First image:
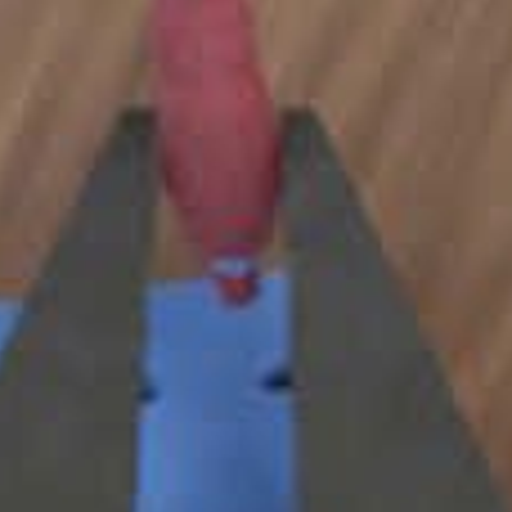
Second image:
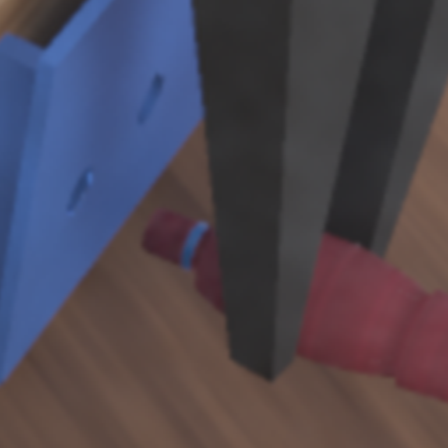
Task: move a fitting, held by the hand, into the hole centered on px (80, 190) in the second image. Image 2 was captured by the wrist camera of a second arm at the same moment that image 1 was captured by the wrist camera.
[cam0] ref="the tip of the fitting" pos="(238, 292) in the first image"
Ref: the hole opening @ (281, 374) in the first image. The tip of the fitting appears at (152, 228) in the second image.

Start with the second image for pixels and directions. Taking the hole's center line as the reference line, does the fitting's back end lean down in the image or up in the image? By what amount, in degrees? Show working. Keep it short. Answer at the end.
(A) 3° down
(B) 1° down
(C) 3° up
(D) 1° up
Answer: Leading end at (152, 228)
30 mm back along its center line: (388, 326)
If it were straight, that would be at (385, 343)
The difference has a component of 16.5 px up in the image
At about 8.97 px/mm, that's 16.5 / 8.97 = 1.8 mm
Its back end leans asin(1.8 / 30) = 3° that way, so its leading end points down in the image
So: C
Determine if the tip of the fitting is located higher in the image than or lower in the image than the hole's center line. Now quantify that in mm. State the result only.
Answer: lower, 0.3 mm
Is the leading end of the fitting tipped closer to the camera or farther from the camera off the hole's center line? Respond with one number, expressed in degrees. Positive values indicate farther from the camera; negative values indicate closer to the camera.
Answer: 6
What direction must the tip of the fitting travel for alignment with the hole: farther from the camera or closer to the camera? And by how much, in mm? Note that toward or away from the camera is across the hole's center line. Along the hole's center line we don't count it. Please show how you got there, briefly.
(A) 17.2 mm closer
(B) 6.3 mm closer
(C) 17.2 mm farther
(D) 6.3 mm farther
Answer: The second image: leading end at (152, 228), hole at (80, 190)
The first image: leading end at (238, 292), hole at (281, 374)
Let g be the gap along the axis, d the offset away from the second image's camera, and s the offset downward in the second image
s ≈ 0.3 mm
In the second image it looks 9.5 mm out along the axis: 0.97 g + 0.24 d = 9.5
In the first image it looks -3.6 mm across the axis (right is positive): -0.61 d + 0.79 s = -3.6
Solving: g = 8.2 mm, d = 6.3 mm
So: B
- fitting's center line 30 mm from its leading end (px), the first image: (209, 75)
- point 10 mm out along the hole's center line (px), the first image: (270, 298)
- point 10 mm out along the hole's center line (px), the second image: (157, 228)
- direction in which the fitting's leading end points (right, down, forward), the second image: [-0.86, -0.40, 0.32]
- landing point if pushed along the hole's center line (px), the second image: (90, 198)
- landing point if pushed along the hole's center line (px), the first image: (248, 354)
